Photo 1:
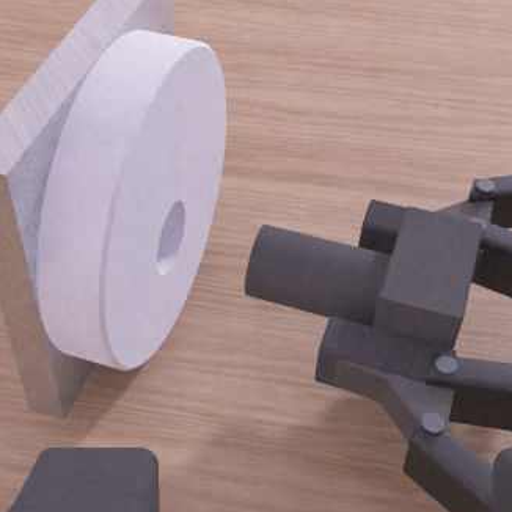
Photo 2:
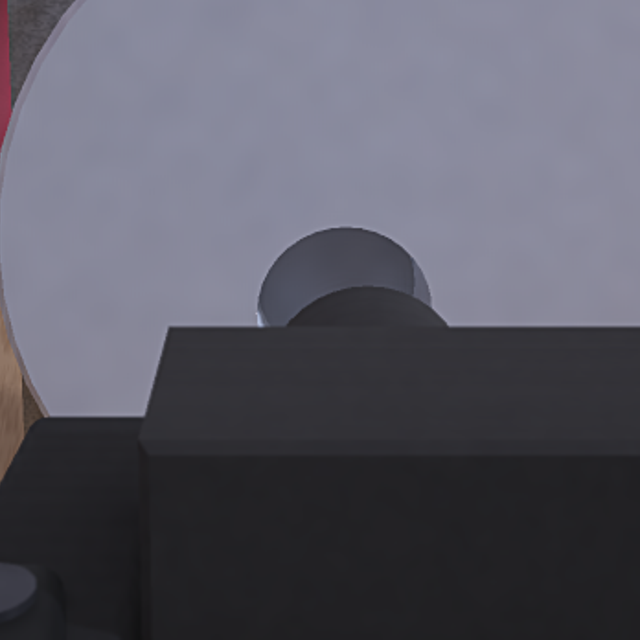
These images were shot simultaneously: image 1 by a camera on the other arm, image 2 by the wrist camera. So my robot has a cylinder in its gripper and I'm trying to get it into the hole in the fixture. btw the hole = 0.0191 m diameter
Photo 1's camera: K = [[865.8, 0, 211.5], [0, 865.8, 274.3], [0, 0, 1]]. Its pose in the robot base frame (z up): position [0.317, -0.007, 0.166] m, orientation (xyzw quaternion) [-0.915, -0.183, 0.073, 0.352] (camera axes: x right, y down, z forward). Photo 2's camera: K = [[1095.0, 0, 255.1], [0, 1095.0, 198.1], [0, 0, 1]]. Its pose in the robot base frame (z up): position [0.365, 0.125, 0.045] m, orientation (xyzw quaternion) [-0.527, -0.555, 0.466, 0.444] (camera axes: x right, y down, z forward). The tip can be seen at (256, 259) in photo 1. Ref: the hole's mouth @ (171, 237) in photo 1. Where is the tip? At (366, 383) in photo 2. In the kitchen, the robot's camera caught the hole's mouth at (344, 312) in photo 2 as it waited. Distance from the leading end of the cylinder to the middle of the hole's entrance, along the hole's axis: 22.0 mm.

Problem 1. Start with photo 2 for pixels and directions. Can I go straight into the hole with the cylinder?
Yes. It's lined up and straight, so guide it straight in.
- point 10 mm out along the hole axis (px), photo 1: (209, 247)
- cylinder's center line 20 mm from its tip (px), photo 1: (336, 280)
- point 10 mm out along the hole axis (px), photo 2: (352, 340)
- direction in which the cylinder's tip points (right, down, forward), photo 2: [0.00, -0.17, 0.98]
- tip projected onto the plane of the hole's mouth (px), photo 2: (345, 315)
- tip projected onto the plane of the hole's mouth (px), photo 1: (171, 238)
